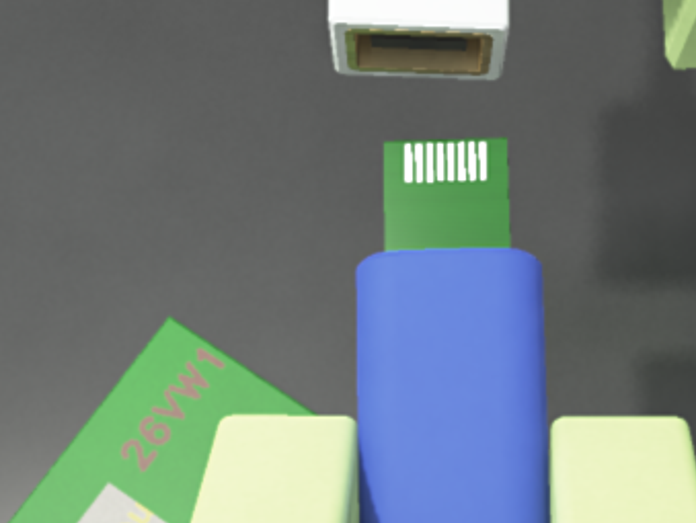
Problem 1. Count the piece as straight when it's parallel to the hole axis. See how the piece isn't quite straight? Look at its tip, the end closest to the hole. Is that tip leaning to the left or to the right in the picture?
Left
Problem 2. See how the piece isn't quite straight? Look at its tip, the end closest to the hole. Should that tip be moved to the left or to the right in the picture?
Right
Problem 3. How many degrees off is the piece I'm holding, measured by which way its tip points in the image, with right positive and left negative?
-1.7°
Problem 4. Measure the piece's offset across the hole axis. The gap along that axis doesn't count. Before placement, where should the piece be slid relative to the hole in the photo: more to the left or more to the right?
It should be slid more to the left.
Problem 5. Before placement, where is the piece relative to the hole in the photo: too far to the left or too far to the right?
It's too far to the right.
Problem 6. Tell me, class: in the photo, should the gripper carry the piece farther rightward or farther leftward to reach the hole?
It should carry it farther leftward.
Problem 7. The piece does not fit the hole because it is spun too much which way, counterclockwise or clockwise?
counterclockwise
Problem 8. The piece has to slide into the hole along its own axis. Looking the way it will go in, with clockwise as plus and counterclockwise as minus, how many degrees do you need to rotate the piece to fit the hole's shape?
+5.0°
